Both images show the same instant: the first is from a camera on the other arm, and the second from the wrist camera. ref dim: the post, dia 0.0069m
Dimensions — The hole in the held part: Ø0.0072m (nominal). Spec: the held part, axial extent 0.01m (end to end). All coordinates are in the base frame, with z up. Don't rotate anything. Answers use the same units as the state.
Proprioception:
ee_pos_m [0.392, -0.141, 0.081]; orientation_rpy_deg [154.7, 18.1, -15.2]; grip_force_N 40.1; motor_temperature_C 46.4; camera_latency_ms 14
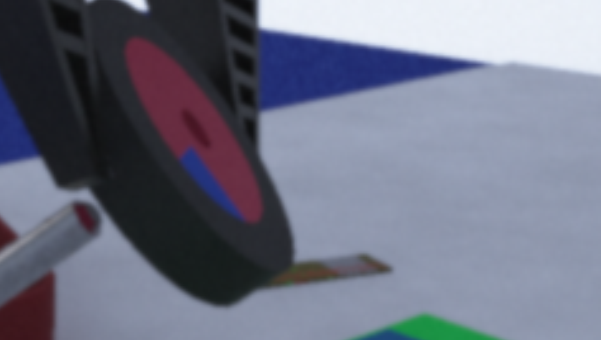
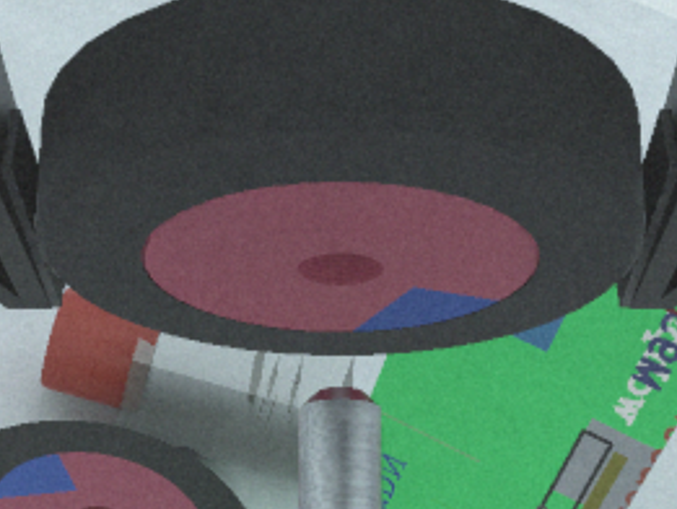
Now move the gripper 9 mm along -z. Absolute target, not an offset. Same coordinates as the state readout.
[0.392, -0.141, 0.072]
